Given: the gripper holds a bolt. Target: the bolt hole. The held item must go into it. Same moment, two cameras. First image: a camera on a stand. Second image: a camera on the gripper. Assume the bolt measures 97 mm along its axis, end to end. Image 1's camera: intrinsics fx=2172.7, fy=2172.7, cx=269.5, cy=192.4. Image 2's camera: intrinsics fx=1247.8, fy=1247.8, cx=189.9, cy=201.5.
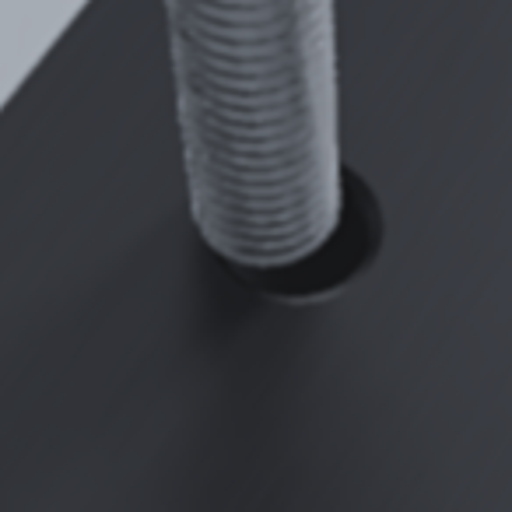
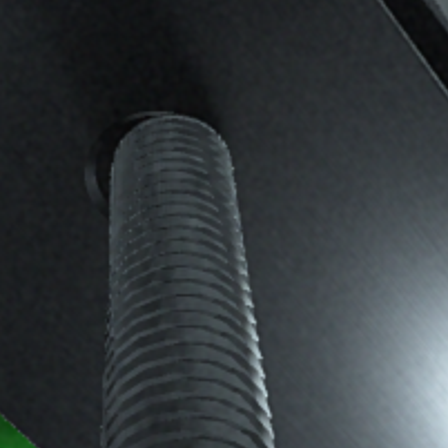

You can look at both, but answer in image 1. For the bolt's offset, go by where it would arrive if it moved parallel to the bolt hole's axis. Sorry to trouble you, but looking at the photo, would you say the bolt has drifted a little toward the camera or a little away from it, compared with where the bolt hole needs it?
away

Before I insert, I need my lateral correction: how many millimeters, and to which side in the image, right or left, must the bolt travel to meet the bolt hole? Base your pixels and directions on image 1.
3.4 mm, right

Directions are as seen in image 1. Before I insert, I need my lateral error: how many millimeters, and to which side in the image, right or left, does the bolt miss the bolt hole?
3.4 mm, left

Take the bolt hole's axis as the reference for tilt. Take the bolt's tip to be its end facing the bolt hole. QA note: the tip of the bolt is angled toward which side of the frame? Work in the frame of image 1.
Right

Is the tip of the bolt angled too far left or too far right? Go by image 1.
Too far right
